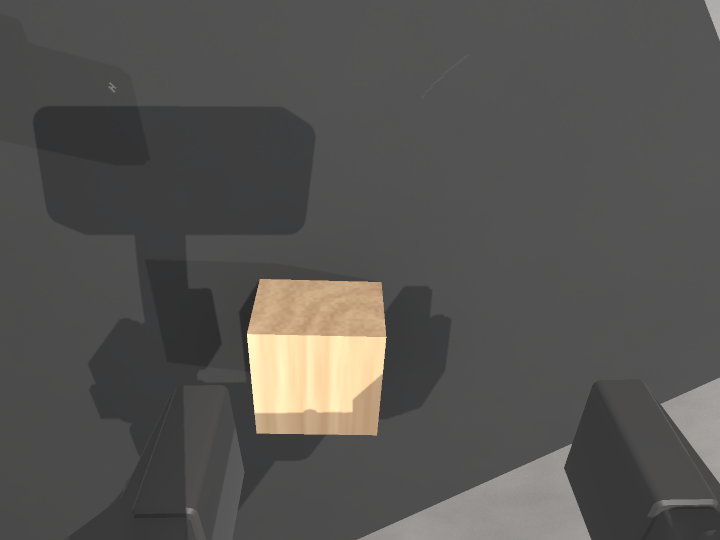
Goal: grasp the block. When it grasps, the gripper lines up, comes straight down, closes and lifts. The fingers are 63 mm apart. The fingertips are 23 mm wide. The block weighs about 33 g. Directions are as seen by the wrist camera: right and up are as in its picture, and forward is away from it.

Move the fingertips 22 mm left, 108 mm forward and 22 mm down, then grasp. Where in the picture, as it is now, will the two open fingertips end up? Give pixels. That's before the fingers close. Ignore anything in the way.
(243, 405) and (407, 403)

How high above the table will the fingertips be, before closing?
9 mm

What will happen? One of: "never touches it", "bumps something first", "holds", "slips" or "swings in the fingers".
holds

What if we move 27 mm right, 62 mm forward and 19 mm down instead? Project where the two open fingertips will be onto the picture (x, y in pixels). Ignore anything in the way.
(373, 431) and (582, 428)
